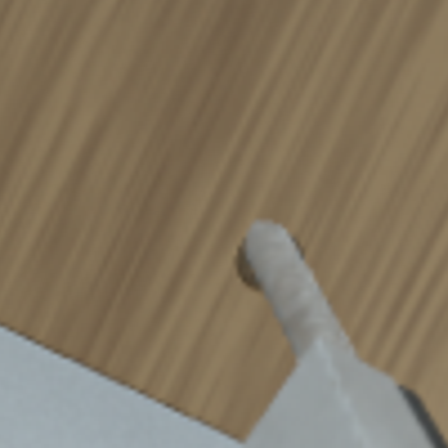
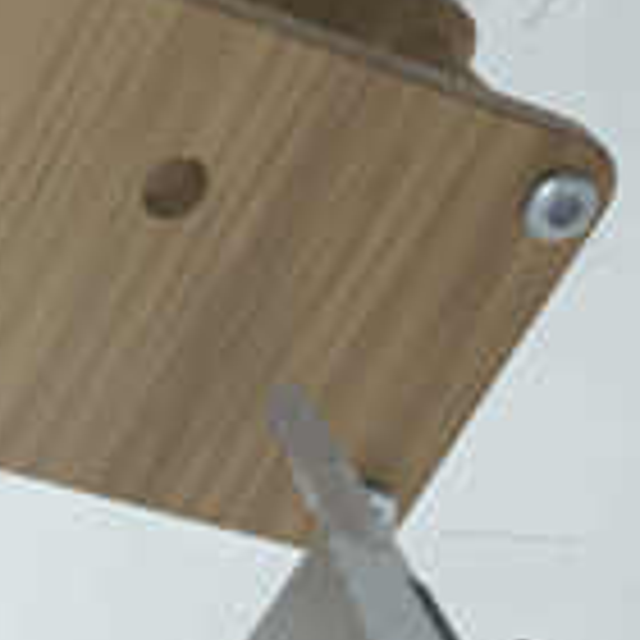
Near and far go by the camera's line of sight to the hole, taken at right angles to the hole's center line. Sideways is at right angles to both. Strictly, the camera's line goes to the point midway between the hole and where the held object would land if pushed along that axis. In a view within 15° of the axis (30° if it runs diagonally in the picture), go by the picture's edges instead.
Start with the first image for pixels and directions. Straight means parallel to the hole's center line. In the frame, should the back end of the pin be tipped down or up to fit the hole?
up
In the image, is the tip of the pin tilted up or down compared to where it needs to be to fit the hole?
up
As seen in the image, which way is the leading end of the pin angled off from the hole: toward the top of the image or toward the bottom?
top
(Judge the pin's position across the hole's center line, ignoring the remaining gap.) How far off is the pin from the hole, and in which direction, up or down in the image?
3.7 mm up
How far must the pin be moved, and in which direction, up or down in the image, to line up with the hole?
3.7 mm down
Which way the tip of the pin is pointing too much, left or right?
It points too much to the left.
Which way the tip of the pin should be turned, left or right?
It should be turned to the right.
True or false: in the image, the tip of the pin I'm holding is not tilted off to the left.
False
